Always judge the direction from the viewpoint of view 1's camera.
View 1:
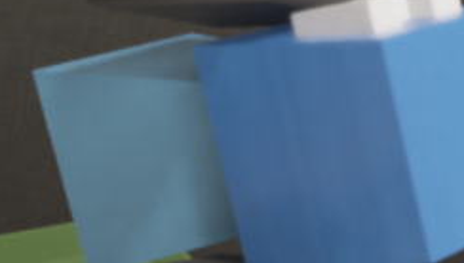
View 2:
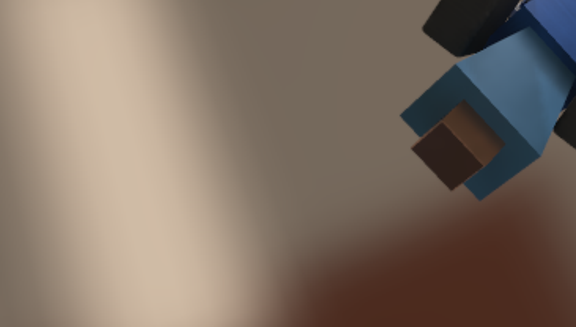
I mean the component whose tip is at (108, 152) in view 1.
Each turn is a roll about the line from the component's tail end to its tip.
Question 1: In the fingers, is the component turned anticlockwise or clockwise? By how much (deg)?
Anticlockwise, 15°
